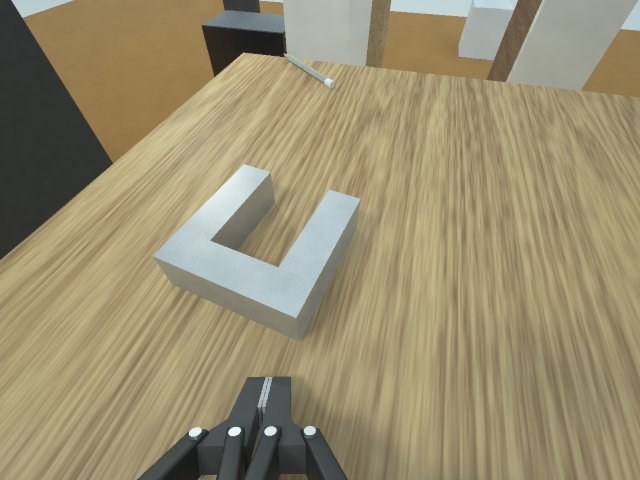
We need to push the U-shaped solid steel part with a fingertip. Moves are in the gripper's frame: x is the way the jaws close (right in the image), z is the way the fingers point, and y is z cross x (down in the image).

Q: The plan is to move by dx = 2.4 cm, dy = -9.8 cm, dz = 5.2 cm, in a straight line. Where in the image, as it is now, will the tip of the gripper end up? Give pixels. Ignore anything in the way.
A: [315, 192]

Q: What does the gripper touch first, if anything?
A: The U-shaped solid steel part
